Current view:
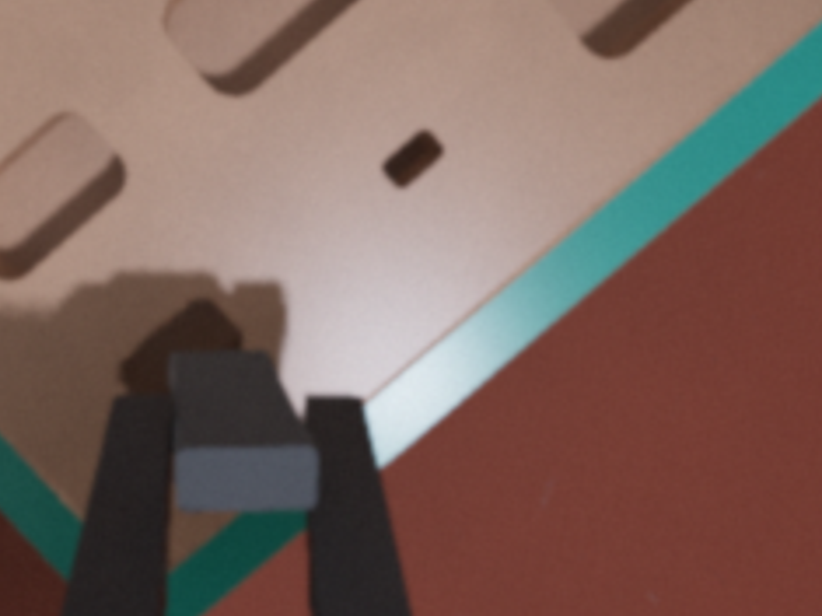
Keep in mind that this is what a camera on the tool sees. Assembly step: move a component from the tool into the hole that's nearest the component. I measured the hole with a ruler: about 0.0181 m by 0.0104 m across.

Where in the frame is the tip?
[220, 373]

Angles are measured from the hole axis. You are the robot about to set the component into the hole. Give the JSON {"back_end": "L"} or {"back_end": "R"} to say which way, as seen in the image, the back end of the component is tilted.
{"back_end": "R"}

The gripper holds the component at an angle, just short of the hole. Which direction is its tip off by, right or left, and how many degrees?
Left, 3 degrees

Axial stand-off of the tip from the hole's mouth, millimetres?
Can't tell exactly when looking along the axis: about 0 to 5 mm. A side view would help.

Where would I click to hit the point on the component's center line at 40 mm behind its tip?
[240, 452]

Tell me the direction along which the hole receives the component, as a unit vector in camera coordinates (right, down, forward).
[-0.03, -0.13, 0.99]

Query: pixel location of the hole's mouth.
[181, 358]

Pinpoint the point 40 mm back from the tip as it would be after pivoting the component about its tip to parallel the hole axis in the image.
[223, 446]

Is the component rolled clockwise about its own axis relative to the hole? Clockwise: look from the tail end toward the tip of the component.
yes

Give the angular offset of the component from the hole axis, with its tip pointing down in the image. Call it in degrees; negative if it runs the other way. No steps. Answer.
-1

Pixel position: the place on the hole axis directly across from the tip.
[180, 361]

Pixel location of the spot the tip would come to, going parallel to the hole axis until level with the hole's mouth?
[220, 370]

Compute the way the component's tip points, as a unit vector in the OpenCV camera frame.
[-0.08, -0.15, 0.99]

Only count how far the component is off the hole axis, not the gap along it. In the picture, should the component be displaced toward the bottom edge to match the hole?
No
